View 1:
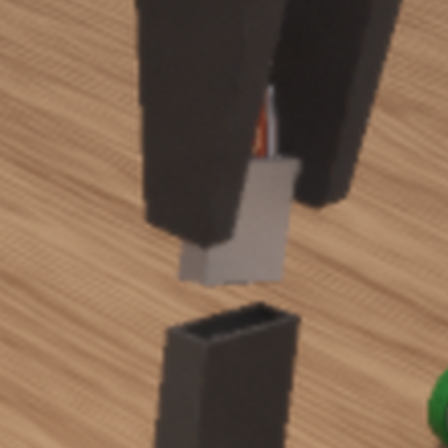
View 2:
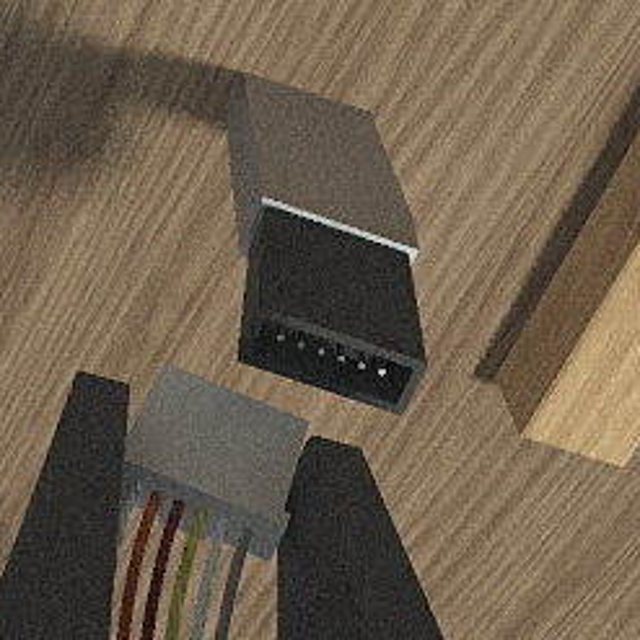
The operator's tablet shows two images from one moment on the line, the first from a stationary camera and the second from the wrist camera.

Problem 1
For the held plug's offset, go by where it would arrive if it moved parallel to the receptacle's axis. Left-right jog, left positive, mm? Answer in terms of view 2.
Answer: -11 mm

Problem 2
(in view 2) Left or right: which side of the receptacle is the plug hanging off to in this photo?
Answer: left

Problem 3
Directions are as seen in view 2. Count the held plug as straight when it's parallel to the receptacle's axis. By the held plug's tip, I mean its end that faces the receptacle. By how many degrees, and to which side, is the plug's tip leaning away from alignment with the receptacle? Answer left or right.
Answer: 9.8 degrees, right

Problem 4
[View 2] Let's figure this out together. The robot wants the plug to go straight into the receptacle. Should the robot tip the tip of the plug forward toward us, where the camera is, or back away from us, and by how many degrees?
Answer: Back away from us, 3.2 degrees.

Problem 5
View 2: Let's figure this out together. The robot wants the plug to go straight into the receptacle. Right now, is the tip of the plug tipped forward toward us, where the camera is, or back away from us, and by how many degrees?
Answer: Forward toward us, 3.2 degrees.

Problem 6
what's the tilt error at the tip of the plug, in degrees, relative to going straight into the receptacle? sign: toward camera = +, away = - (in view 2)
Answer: +3.2°

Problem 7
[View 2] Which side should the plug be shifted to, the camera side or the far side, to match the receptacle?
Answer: The camera side, 6 mm.
